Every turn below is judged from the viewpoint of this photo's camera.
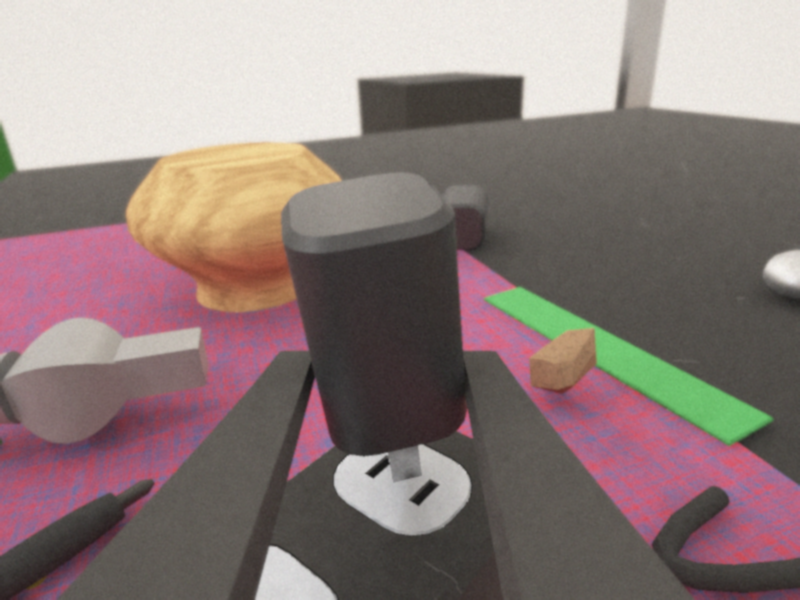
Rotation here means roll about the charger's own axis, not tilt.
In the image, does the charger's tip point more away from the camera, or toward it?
away

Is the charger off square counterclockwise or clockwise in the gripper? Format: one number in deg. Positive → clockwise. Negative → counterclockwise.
-12

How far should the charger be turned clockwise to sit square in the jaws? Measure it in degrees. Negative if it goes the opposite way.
12
